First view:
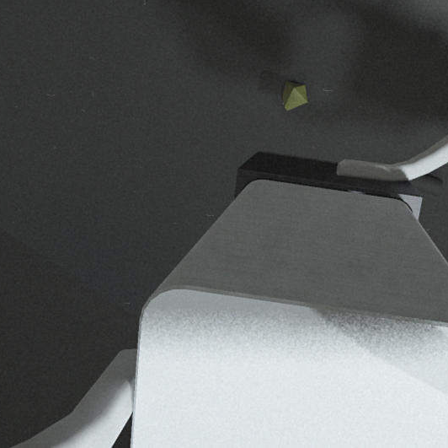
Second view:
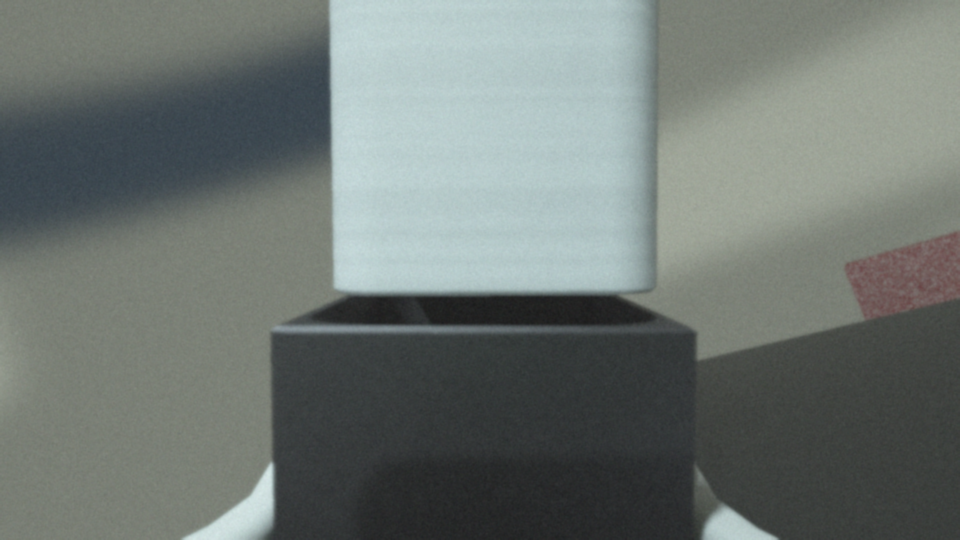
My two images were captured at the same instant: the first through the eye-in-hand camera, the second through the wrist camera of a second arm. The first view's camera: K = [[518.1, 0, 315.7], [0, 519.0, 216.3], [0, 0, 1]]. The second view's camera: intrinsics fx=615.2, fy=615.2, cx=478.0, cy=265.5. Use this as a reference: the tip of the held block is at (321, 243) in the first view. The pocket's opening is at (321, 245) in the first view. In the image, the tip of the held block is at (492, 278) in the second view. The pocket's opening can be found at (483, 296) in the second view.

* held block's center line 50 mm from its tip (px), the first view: (318, 313)
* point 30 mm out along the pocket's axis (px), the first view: (320, 279)
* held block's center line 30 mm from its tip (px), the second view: (491, 55)
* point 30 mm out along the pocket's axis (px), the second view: (483, 73)
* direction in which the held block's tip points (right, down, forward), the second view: [0.00, 1.00, 0.04]
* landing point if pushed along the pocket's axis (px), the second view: (492, 296)
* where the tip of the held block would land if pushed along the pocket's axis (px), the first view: (321, 241)
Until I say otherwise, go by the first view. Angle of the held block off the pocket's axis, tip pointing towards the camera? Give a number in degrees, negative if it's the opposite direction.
0
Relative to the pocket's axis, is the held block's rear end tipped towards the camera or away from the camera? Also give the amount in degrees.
0 degrees
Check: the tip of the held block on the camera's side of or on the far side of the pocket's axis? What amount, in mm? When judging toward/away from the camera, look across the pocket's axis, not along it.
camera's side, 1.2 mm
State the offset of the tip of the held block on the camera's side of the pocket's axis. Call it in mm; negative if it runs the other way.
1.2
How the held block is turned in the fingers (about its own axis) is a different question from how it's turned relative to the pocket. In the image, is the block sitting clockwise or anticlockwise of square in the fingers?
clockwise
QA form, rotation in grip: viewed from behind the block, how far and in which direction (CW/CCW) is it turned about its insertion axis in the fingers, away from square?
8° CW
